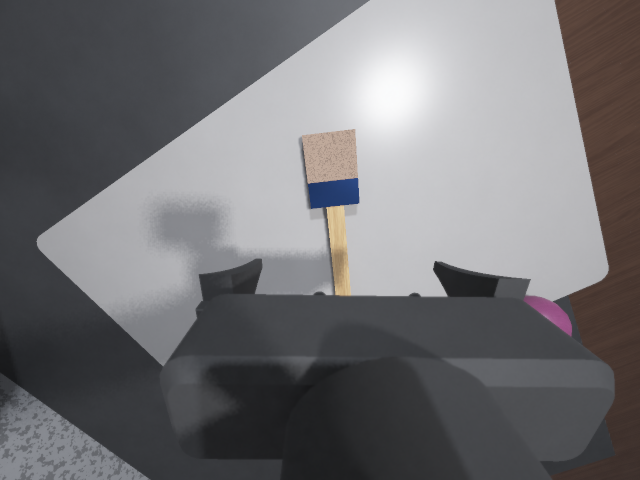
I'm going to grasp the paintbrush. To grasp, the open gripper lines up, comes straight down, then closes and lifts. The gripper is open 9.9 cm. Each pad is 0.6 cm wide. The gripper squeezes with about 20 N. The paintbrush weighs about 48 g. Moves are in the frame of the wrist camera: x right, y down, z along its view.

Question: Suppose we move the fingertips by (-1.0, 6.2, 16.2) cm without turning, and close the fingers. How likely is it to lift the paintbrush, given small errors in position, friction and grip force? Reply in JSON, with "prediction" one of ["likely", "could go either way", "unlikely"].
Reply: {"prediction": "could go either way"}

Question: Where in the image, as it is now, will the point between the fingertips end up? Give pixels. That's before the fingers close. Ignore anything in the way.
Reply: (325, 302)

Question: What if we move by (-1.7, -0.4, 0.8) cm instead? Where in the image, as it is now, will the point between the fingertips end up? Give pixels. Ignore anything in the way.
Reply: (318, 256)

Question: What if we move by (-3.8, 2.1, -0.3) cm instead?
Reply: (282, 302)

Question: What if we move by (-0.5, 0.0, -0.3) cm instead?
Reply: (339, 264)

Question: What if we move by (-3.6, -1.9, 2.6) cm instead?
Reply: (291, 232)
